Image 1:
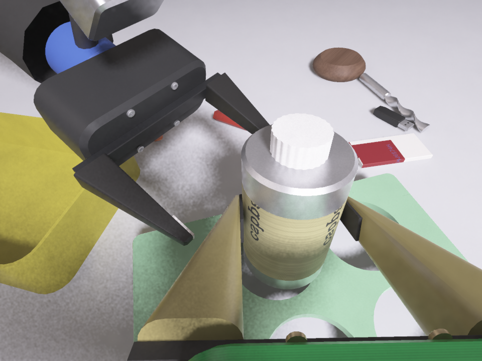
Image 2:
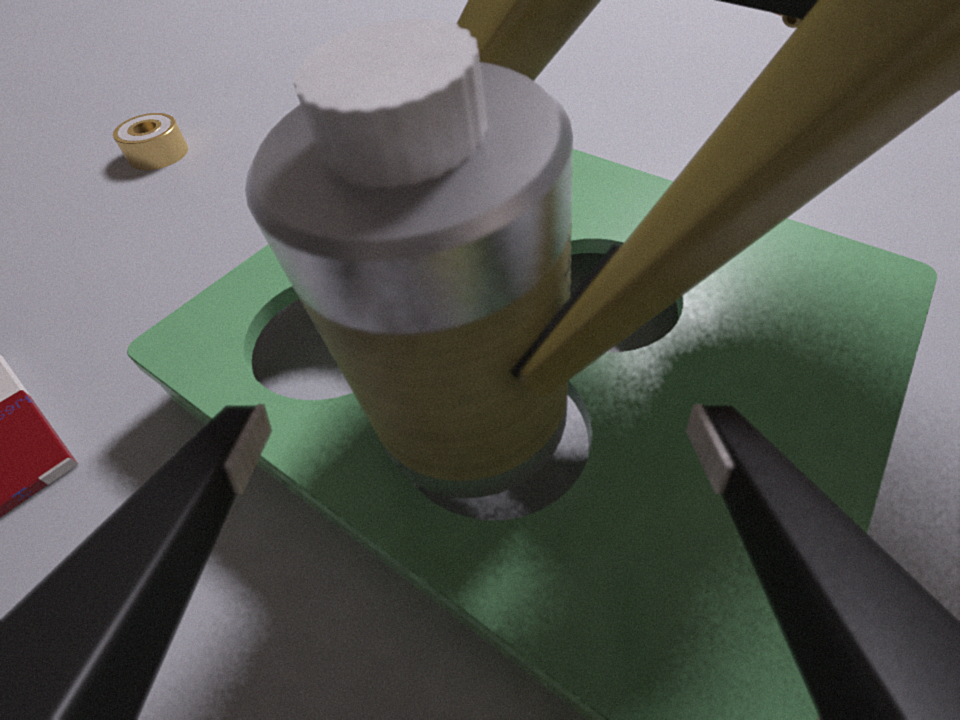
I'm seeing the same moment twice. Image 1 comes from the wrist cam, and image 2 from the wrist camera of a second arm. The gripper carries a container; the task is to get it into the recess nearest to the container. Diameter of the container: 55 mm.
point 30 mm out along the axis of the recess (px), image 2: x=491, y=364
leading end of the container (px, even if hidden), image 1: x=282, y=252
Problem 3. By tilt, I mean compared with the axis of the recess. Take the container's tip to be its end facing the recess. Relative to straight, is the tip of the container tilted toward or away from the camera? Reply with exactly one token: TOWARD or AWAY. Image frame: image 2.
AWAY
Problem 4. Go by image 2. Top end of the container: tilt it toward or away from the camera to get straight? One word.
away
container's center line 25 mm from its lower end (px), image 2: x=461, y=363
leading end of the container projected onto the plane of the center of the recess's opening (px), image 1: x=282, y=253
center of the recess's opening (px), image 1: x=274, y=257
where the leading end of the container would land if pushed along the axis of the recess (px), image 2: x=474, y=416
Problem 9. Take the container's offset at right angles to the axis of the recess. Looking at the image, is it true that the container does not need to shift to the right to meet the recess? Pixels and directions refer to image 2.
No
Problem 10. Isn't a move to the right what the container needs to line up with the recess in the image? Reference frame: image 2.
Yes
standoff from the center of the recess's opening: 2.5 mm
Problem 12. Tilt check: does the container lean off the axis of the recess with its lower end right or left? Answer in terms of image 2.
right
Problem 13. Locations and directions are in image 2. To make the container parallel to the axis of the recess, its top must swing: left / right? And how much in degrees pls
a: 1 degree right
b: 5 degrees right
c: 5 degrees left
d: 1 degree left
b
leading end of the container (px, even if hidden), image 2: x=473, y=412
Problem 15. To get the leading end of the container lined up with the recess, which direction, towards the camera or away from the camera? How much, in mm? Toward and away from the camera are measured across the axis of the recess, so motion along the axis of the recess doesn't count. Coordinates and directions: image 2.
3.5 mm towards
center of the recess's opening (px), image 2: x=493, y=425
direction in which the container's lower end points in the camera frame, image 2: [0.12, 0.59, 0.80]
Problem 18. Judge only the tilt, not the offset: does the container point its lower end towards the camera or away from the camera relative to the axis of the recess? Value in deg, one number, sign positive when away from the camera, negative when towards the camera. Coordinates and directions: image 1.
-5
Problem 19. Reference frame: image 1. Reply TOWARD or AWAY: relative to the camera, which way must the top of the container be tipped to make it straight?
TOWARD
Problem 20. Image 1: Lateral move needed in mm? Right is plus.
-5.7 mm
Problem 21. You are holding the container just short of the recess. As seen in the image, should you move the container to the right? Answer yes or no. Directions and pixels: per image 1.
No
